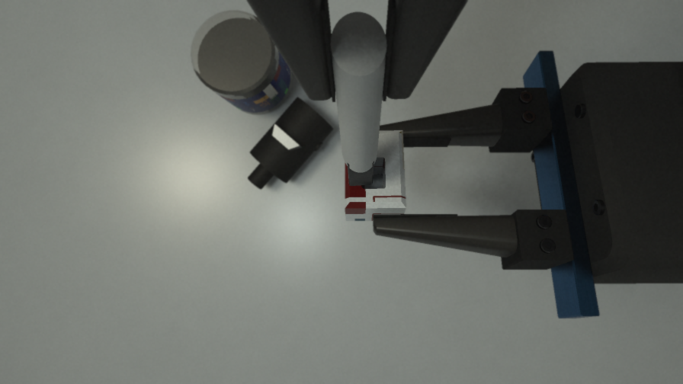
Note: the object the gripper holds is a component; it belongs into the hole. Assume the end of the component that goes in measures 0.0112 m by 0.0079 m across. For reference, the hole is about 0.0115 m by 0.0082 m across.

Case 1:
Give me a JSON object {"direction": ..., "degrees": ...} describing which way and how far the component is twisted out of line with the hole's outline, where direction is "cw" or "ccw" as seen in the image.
{"direction": "ccw", "degrees": 3}
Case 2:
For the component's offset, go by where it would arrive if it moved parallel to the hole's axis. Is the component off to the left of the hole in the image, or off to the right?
It's off to the left.
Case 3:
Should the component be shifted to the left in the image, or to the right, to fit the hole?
It should be shifted to the right.
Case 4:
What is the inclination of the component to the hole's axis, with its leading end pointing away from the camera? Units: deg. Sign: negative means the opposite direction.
1
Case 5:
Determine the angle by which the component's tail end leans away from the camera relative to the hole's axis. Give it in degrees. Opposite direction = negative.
-1
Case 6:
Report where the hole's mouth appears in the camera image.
[373, 172]
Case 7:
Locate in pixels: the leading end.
[359, 170]
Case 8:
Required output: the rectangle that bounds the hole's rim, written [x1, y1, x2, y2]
[361, 157, 385, 188]
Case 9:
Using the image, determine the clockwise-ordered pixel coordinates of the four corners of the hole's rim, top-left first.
[361, 157], [385, 157], [385, 188], [361, 188]
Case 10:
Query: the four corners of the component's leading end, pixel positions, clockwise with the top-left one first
[347, 156], [369, 154], [372, 184], [349, 185]
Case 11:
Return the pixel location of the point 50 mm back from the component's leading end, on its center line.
[359, 94]
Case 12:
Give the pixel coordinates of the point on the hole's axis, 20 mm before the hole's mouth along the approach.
[375, 149]
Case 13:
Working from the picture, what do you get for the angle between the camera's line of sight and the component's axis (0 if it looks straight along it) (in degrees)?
20 degrees
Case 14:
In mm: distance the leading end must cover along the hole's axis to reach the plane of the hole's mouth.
2.7 mm
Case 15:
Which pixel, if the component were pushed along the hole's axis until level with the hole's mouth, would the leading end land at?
[359, 173]
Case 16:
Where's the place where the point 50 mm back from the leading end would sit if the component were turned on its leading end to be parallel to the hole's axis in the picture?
[361, 91]
